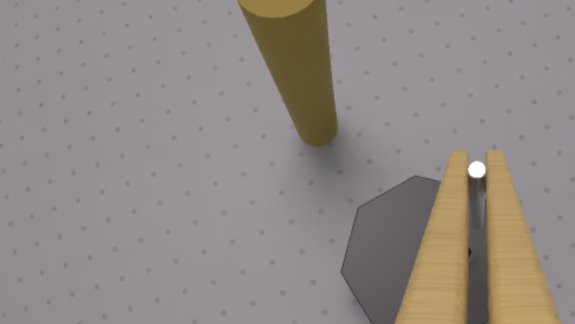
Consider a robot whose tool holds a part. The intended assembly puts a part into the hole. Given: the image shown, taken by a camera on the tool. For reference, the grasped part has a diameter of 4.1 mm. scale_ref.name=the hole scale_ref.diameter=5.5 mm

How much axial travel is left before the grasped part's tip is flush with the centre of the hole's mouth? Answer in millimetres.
Can't tell exactly when looking along the axis: roughly 24 to 48 mm. A side view would settle it.
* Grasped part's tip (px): [477, 223]
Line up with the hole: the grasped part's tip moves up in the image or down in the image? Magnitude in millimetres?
4.5 mm down
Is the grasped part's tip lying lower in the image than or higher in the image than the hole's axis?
Higher
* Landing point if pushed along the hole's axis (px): [465, 240]
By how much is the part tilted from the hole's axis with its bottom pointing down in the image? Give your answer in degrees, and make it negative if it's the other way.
-1
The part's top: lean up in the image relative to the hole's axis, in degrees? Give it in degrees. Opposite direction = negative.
-1
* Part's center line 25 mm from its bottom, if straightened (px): [490, 206]
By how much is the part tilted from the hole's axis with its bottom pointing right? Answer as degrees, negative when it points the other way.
8
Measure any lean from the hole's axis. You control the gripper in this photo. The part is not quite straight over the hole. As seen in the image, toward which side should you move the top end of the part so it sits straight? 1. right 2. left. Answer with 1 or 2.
1
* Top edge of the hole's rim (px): [463, 244]
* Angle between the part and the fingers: 51°
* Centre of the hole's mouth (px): [463, 252]
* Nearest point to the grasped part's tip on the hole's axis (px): [475, 237]
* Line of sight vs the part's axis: 11°
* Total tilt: 8°
